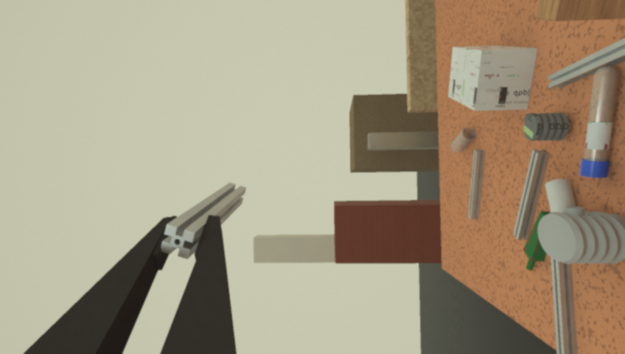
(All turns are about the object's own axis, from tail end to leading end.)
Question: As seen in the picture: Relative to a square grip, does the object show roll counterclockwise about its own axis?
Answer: no
